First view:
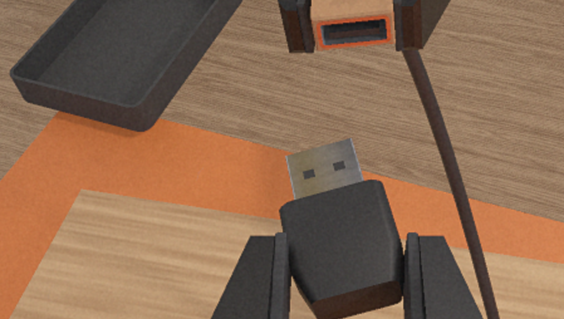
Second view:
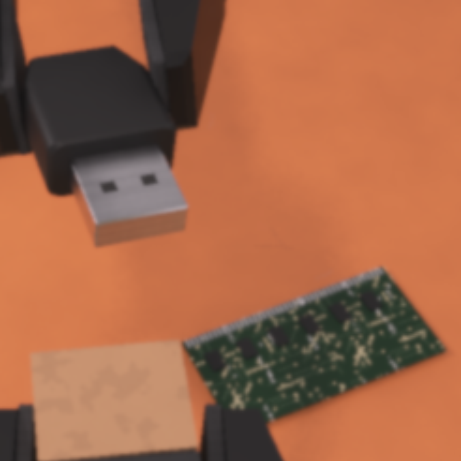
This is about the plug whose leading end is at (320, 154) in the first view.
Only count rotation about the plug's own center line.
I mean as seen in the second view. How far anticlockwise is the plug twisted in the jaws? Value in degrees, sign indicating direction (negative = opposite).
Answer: -10
